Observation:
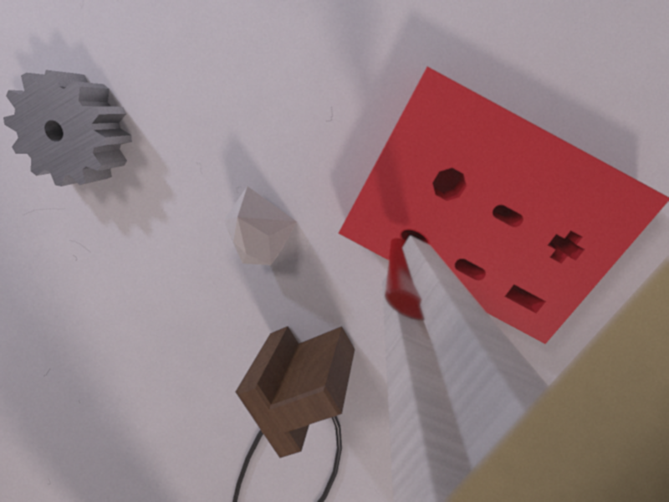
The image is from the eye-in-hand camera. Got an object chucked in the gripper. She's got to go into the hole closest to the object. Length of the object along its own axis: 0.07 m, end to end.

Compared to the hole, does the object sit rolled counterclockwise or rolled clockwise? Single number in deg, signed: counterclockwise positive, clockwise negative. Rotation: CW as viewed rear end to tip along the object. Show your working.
Across its tip, its midline runs from (392, 241) to (414, 252)
Matched to the hole, that would run from (392, 241) to (414, 252)
So it's rolled about 0°
So: 0

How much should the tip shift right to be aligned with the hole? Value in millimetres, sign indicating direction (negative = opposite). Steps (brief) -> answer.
Tip at (403, 247), hole at (414, 239)
Gap along the axis ≈ 9.3 mm
Pushed straight in, it lands at (403, 239)
Its miss has a component of 11.2 px left
Scale that way ≈ 2.5 px/mm
Offset = 11.2 / 2.5 = 4.5 mm
So: 4.5

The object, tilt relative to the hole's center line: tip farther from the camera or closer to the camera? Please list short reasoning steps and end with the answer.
Tip at (403, 247)
50 mm back along its center line: (405, 280)
If it were straight, that would be at (403, 305)
The difference has a component of 23.4 px closer to the camera
At about 3.4 px/mm, that's 23.4 / 3.4 = 6.9 mm
Its rear end leans asin(6.9 / 50) = 8° that way, so its tip points farther from the camera
So: farther
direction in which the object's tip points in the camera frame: [0.16, -0.19, 0.97]
